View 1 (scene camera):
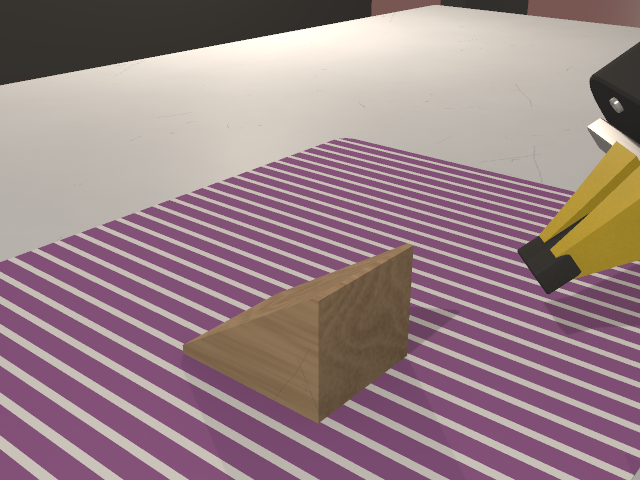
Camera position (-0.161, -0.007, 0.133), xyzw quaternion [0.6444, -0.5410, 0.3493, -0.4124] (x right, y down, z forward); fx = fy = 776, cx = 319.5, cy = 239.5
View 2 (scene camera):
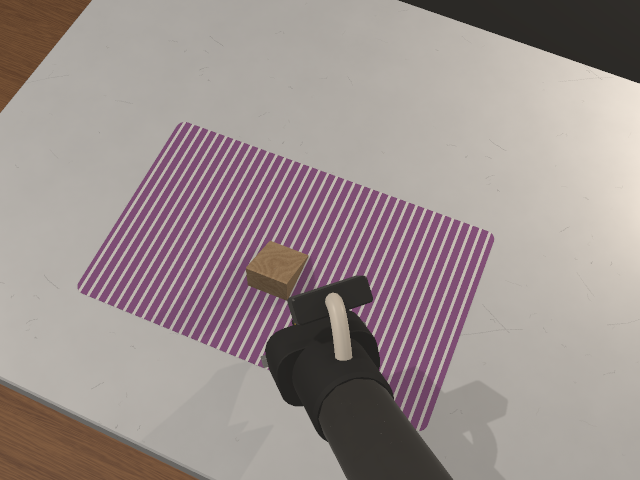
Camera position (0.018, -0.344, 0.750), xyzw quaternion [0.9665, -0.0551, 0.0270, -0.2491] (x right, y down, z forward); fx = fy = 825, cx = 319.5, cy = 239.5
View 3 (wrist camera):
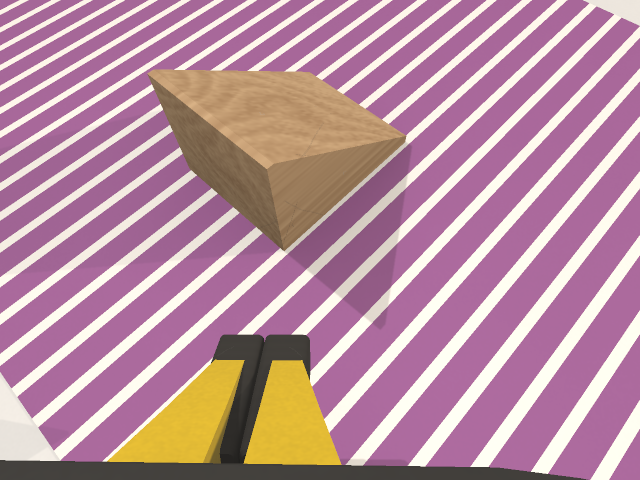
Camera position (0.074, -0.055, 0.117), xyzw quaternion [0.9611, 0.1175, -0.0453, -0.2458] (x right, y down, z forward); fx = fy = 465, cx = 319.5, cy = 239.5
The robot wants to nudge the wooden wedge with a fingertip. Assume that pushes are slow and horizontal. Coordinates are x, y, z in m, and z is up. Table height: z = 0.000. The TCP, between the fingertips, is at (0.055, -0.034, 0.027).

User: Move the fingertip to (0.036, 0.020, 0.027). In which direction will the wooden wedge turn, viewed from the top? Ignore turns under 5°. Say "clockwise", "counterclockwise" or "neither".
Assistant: neither
